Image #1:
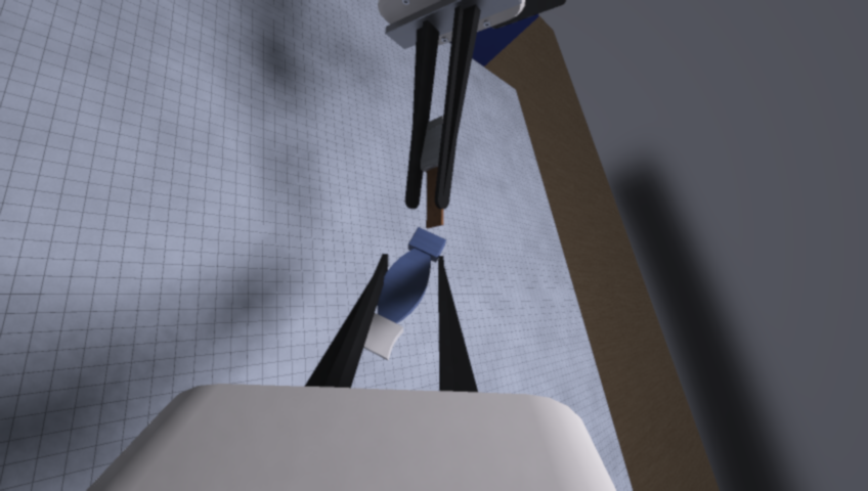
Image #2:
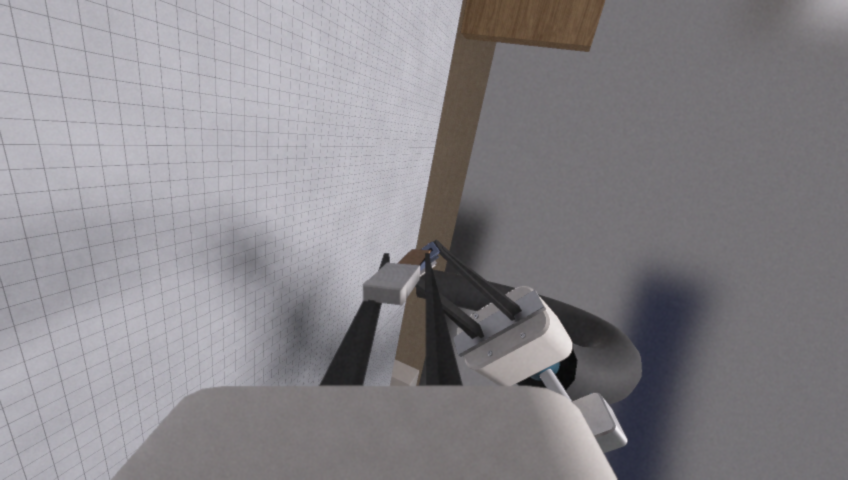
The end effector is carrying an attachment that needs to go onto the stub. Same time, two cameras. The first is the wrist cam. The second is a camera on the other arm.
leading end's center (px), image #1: (431, 236)
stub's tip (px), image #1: (434, 226)
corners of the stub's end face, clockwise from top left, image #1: (425, 228), (441, 224), (443, 225), (427, 228)
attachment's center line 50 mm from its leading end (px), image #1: (391, 310)
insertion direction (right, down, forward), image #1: [0.00, -0.97, 0.25]
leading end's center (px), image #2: (424, 254)
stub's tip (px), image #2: (420, 251)
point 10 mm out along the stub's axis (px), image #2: (424, 247)
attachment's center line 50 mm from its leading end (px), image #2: (422, 263)
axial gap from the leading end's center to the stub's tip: 7.1 mm
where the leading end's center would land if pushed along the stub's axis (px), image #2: (422, 257)
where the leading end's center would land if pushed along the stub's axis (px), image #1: (431, 224)
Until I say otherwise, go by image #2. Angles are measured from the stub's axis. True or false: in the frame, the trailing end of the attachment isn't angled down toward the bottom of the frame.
False
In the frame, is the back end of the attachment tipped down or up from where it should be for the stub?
down
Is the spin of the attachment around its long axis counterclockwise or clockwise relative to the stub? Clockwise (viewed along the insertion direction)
clockwise
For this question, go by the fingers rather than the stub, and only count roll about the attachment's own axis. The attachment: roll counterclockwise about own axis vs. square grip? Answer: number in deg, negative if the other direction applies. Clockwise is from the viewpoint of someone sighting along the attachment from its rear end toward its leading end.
-3
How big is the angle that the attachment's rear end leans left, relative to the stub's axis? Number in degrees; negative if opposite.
13
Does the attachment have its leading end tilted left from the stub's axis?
no
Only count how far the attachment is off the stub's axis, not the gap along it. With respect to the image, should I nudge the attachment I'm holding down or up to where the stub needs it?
up
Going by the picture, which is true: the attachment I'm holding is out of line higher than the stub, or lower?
lower
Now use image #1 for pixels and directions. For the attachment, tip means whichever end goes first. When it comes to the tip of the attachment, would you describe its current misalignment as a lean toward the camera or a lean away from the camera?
Away
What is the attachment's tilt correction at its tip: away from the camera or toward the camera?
The tip needs 13° toward the camera.
